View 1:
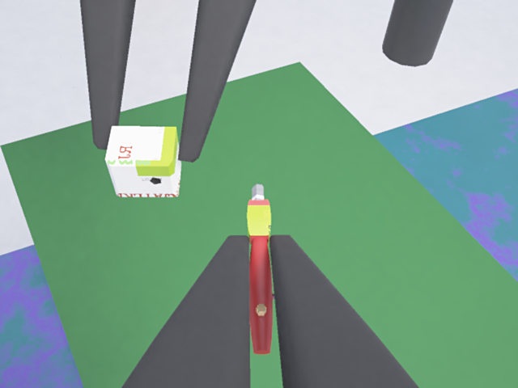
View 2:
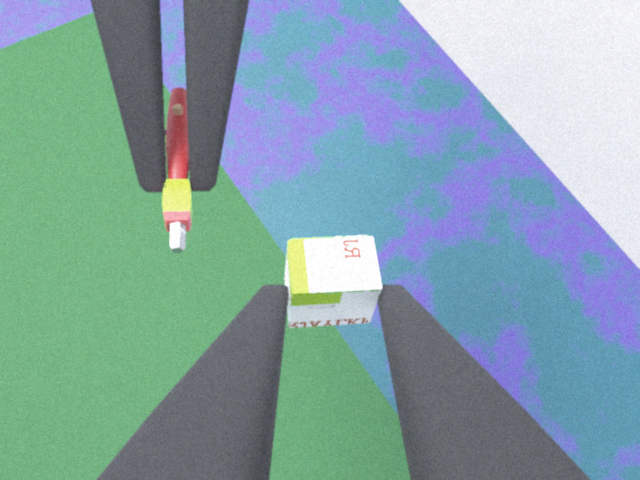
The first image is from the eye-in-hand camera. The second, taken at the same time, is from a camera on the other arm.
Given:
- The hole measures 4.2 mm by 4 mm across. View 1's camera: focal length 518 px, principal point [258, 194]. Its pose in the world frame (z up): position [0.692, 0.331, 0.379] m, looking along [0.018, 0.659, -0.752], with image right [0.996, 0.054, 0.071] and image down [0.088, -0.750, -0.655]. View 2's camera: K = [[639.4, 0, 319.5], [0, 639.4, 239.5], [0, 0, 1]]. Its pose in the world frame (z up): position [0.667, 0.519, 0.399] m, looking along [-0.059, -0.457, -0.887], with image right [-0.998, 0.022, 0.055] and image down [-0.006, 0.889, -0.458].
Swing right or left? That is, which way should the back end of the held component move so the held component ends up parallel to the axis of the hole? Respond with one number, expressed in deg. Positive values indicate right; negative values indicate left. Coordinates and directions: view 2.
0

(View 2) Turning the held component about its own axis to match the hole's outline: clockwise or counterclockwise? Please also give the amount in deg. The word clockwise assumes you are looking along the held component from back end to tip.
Hard to tell from this view: probably between 15 degrees clockwise and 15 degrees counterclockwise. I'd look again from closer, or from another side.

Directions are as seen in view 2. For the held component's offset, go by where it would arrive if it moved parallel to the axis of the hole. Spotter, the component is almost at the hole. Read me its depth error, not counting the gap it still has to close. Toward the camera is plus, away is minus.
+1 mm

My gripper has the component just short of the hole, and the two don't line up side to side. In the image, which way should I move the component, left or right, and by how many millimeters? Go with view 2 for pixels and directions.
Right, 34 mm

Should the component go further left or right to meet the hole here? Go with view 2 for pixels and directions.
right

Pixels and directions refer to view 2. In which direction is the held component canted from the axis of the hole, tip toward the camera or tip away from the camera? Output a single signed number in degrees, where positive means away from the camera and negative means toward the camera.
0
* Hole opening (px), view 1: [155, 180]
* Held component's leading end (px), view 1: [258, 186]
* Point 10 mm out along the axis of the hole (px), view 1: [152, 205]
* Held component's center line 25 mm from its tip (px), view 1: [259, 252]
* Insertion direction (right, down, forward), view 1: [-0.02, -0.80, 0.59]
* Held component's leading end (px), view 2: [177, 250]
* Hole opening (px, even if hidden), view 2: [310, 253]
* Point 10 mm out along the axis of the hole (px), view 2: [306, 221]
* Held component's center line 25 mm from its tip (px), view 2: [178, 172]
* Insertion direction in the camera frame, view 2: [0.11, 0.85, -0.52]
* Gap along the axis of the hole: 3 mm
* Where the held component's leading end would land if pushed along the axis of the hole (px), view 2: [177, 258]
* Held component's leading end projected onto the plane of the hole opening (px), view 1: [257, 180]

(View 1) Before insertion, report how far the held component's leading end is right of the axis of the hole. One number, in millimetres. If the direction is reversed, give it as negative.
34

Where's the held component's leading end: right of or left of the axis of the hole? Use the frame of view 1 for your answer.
Right
